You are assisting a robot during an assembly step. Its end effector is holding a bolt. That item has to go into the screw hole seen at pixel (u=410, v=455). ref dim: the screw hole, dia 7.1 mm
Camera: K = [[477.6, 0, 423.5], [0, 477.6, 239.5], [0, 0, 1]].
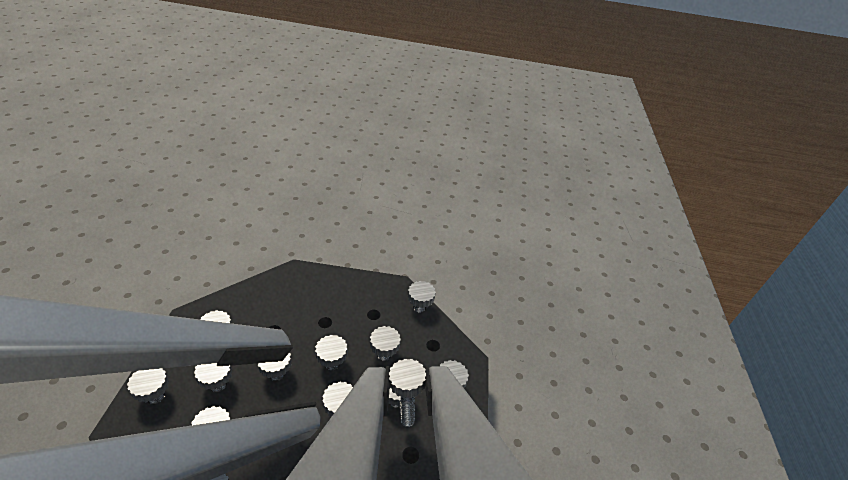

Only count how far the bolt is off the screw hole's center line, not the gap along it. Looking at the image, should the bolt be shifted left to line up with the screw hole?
No
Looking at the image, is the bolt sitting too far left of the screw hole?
Yes
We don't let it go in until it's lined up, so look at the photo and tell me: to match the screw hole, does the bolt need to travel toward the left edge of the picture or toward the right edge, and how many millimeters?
Toward the right edge, 4 mm
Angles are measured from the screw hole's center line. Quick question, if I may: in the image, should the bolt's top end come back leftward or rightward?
It should come back 5° rightward.
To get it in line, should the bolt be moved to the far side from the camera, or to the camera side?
To the camera side, 10 mm.
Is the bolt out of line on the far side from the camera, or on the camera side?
On the far side from the camera, 10 mm.
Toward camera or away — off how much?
10 mm away from the camera.
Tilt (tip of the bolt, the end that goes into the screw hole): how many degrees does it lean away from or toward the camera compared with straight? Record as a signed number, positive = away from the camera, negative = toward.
-3°
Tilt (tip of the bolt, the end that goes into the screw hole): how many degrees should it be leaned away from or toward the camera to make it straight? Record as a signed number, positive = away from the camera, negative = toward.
3°
